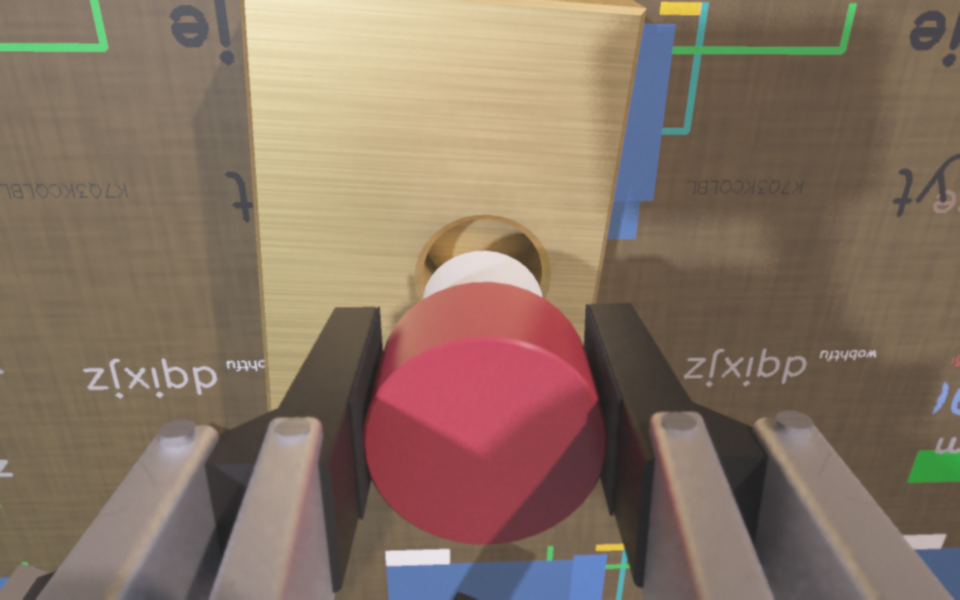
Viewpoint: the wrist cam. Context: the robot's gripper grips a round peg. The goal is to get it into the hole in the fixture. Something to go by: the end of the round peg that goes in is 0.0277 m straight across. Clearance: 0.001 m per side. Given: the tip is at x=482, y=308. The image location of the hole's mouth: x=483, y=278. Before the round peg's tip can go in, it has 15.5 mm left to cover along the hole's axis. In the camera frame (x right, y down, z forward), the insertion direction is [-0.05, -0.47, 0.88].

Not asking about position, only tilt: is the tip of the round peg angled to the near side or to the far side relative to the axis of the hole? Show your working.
If it were straight, the round peg would be seen about 29° from end-on
It's seen about 24° from end-on
Its rear end leans 29 - 24 = 5° to the near side, so its tip points to the far side
Answer: far side

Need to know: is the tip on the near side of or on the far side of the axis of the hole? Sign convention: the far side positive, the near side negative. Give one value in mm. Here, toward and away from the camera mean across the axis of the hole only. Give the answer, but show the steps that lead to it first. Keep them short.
Tip at x=482, y=308, hole at x=483, y=278
Gap along the axis ≈ 15.5 mm
Pushed straight in, it lands at x=479, y=277
Its miss has a component of 1.0 px to the near side
Scale that way ≈ 3.62 px/mm
Offset = 1.0 / 3.62 = 0.3 mm
Answer: -0.3

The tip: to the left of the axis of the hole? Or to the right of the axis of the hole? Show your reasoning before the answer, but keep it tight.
Tip at x=482, y=308, hole at x=483, y=278
Gap along the axis ≈ 15.5 mm
Pushed straight in, it lands at x=479, y=277
Its miss has a component of 3.8 px left
Scale that way ≈ 4.07 px/mm
Offset = 3.8 / 4.07 = 0.9 mm
Answer: left

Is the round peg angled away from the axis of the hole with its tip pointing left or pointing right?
right
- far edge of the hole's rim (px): x=488, y=329
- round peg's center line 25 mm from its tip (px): x=483, y=359
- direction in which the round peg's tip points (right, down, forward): [-0.01, -0.38, 0.92]
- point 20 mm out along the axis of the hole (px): x=487, y=319
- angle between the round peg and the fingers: 0 degrees
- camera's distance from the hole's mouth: 18.4 cm
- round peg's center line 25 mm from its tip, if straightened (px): x=489, y=370
